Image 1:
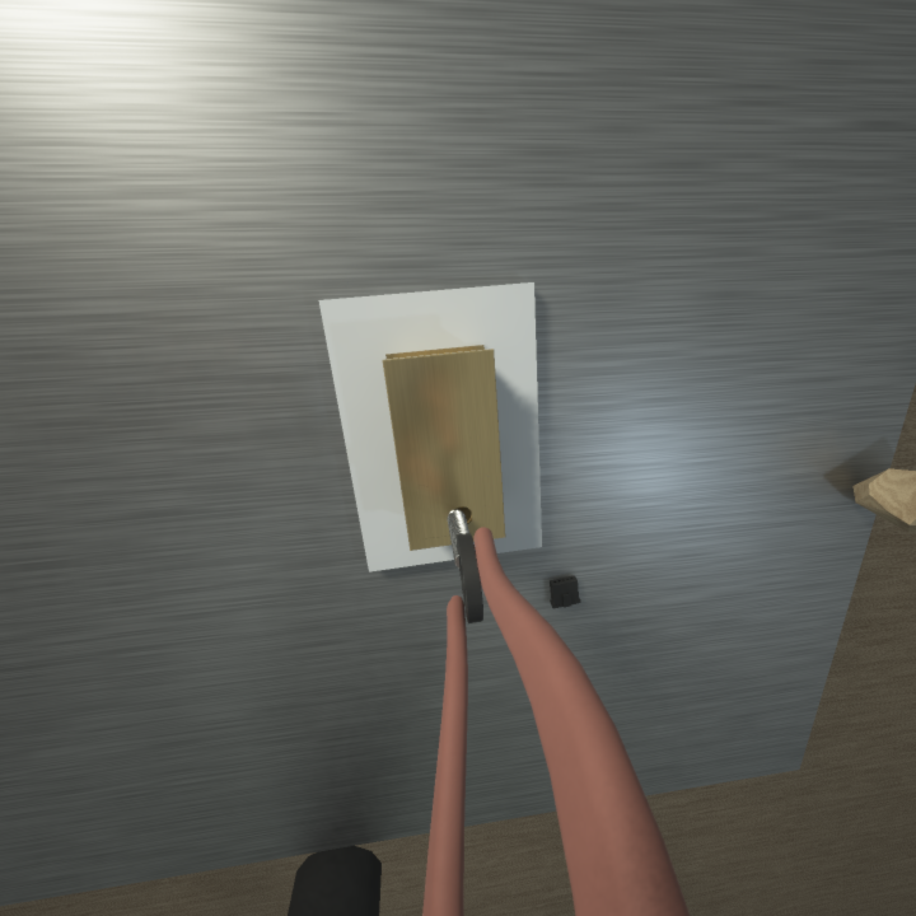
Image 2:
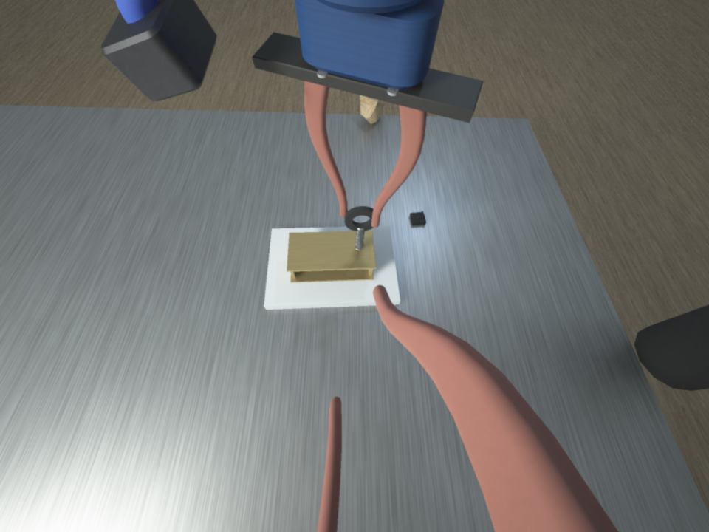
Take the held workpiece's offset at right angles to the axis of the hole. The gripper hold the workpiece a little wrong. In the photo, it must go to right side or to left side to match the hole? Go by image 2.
Right side

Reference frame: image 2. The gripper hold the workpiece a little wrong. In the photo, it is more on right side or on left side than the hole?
Left side

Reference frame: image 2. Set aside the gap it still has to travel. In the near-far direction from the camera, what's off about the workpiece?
It's too near the camera.
